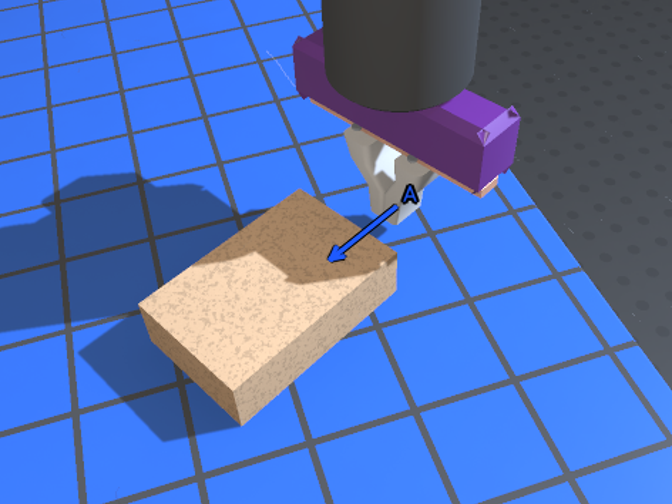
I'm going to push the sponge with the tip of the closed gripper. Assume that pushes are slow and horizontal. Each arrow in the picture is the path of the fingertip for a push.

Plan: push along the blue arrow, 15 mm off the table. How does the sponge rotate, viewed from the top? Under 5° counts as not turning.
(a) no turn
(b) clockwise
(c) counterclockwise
a
